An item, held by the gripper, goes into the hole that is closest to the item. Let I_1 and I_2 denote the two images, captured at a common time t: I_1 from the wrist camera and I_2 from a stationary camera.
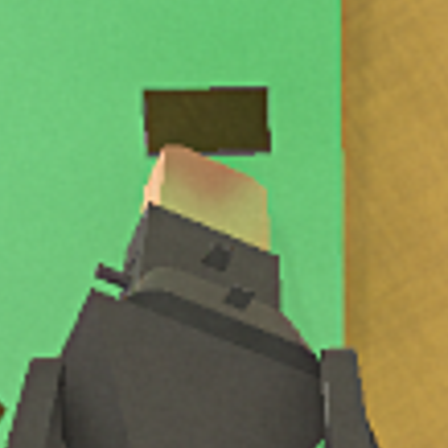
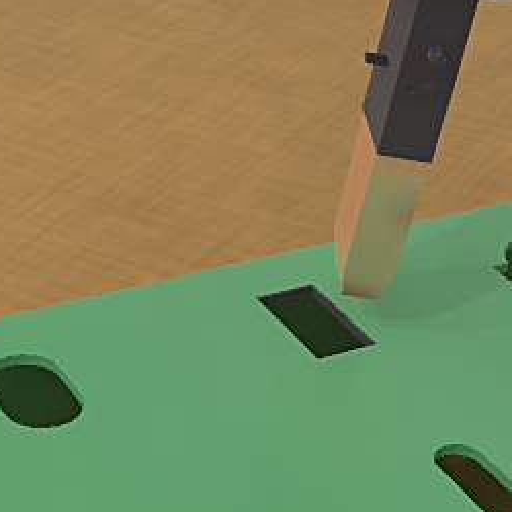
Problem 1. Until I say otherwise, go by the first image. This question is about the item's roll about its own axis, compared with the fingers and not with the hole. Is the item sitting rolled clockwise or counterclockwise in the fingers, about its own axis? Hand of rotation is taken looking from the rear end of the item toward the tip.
clockwise
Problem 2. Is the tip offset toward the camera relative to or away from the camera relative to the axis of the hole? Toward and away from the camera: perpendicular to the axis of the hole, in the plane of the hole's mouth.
away
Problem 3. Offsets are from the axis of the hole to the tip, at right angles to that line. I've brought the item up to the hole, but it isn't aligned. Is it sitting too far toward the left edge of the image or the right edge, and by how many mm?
The right edge, 1.3 mm
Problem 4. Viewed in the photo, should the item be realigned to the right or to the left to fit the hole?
Left
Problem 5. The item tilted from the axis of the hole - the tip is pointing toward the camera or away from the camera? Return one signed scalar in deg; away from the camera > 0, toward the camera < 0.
-9
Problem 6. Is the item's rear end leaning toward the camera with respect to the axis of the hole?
no
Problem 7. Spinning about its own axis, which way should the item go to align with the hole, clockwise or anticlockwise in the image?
It should go anticlockwise.
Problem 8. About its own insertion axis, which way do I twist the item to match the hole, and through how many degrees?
Counterclockwise, through 27 degrees.
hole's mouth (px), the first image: [206, 122]
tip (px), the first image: [206, 175]
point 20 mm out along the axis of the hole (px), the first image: [200, 159]
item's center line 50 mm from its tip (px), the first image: [198, 357]
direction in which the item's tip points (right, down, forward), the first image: [-0.03, -0.58, 0.81]
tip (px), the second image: [355, 280]
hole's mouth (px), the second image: [315, 320]
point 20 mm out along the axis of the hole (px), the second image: [329, 205]
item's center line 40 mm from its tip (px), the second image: [425, 25]
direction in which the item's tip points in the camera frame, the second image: [-0.15, 0.82, 0.55]
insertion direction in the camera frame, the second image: [-0.02, 0.78, 0.62]
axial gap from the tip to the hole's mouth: 5.6 mm
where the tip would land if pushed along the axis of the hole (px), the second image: [351, 311]
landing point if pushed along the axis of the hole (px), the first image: [208, 164]
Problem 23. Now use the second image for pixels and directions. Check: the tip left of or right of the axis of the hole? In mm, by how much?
right, 5.4 mm
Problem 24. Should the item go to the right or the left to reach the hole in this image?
The left
